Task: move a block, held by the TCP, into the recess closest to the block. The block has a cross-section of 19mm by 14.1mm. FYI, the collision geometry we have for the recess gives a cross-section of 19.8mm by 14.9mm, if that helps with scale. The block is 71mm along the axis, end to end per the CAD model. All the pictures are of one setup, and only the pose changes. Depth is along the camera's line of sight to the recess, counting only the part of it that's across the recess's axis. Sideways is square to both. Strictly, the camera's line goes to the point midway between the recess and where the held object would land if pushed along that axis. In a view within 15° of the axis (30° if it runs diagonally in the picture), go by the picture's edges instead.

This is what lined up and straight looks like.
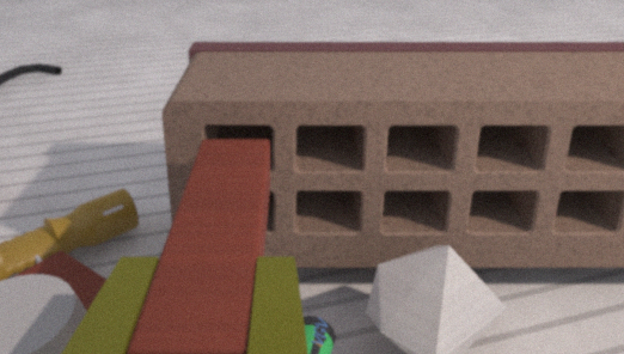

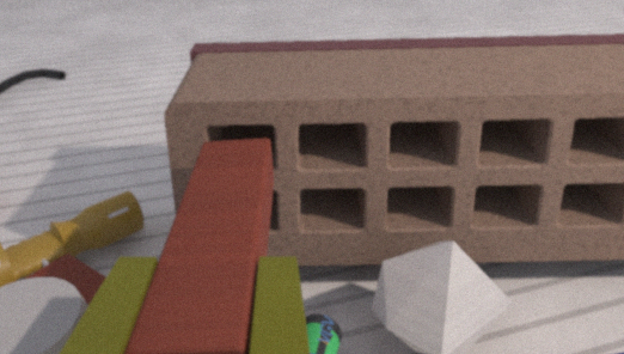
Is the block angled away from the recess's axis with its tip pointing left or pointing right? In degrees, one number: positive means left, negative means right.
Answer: -0.7
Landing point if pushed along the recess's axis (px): (241, 149)

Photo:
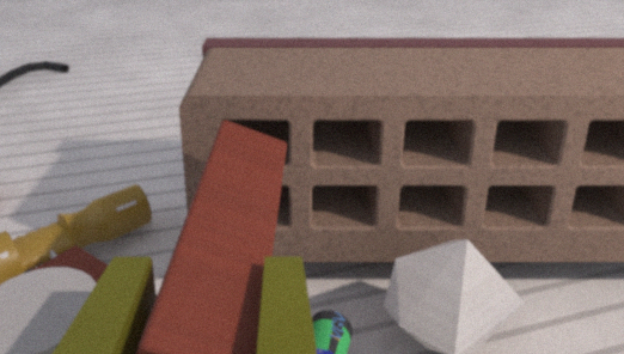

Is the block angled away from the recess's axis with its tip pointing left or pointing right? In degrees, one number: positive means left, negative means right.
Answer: -2.3
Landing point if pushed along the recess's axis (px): (249, 138)

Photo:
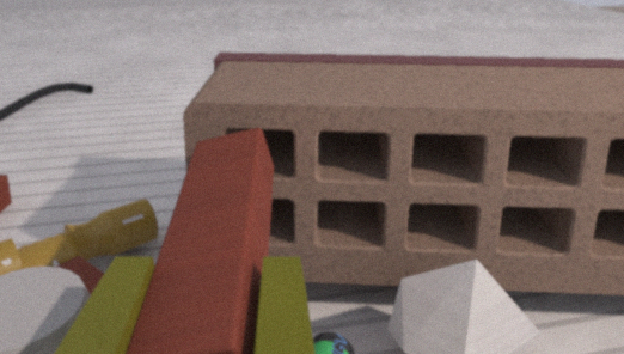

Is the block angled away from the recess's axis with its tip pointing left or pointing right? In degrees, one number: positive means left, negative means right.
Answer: 5.5
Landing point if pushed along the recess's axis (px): (237, 149)

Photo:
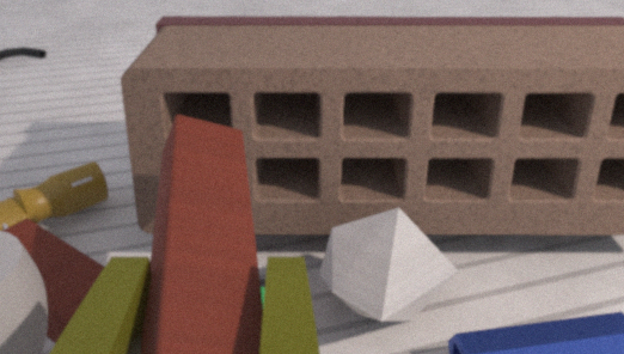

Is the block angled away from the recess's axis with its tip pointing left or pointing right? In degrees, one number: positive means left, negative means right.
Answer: 10.8
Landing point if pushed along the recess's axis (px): (209, 121)

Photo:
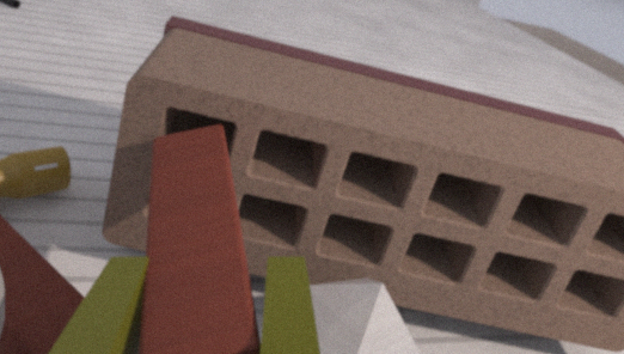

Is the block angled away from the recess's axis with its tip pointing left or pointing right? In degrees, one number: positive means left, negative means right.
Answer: 12.3
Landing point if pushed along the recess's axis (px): (195, 144)

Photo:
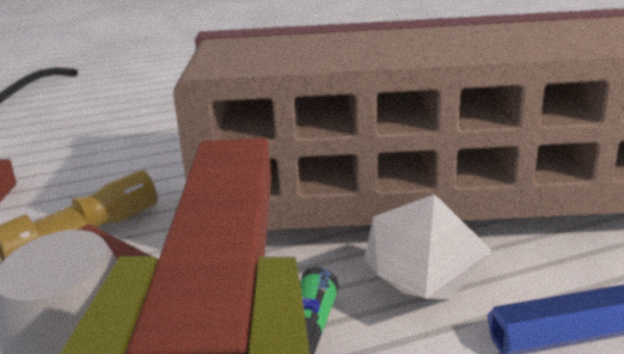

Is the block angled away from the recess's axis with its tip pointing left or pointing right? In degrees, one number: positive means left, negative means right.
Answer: 0.2
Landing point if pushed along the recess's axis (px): (244, 122)

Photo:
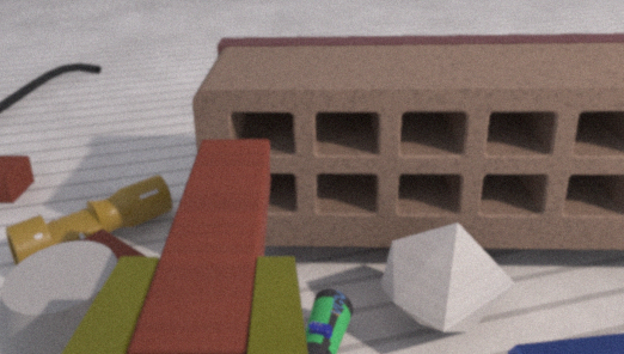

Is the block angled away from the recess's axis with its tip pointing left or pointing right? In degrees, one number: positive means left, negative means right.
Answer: 3.0
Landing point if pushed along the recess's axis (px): (246, 129)
